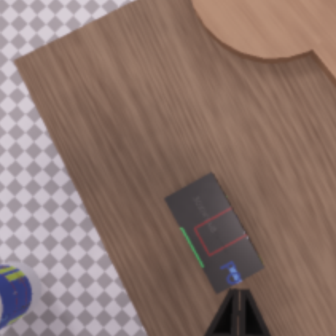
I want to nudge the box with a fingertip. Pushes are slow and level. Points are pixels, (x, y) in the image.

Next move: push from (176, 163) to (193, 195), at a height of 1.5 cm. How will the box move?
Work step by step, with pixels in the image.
In the image, it goes mostly down.
The center of mass is at (215, 231).
The push's line passes through the center of mass.
Pushing down, through the center of mass, slides it with almost no turn.
Answer: It slides along with almost no turn.
